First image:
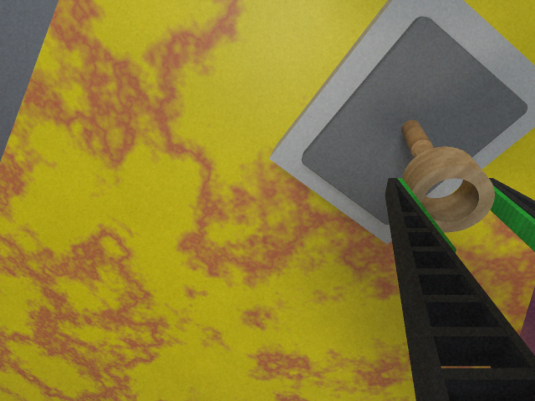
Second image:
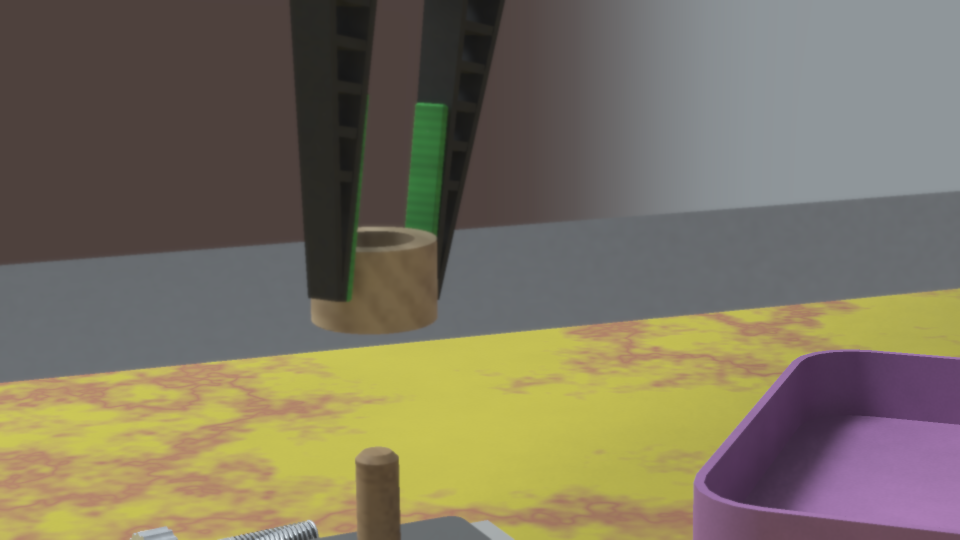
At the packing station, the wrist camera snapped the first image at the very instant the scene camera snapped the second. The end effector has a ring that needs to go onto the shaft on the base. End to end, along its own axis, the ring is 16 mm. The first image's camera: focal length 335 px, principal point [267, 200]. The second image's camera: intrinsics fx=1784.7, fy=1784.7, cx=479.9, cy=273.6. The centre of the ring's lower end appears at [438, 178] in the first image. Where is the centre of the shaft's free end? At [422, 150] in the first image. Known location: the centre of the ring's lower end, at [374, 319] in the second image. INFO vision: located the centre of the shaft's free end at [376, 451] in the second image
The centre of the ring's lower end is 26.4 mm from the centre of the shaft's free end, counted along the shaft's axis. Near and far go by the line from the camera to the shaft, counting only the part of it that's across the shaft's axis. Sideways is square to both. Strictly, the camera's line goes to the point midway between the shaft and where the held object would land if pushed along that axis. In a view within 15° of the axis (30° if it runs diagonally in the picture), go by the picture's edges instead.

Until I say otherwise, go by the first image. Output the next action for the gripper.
It's lined up and straight, so slide it straight on.

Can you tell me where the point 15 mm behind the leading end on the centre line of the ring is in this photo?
[449, 200]

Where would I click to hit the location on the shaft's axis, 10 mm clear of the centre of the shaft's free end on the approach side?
[427, 160]

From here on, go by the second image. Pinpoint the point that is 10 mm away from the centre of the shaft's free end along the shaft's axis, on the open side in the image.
[375, 401]

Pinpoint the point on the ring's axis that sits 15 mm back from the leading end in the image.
[373, 242]

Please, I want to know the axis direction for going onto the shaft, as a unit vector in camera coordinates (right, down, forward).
[0.01, 0.98, 0.21]

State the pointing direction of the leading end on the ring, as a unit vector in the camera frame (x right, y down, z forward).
[0.01, 0.98, 0.22]

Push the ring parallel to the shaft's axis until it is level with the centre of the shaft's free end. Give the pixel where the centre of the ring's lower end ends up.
[378, 450]

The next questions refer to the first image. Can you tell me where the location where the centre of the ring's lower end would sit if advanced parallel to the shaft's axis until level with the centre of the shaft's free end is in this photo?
[423, 150]

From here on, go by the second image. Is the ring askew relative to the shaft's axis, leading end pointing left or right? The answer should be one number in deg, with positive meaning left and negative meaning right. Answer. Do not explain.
0
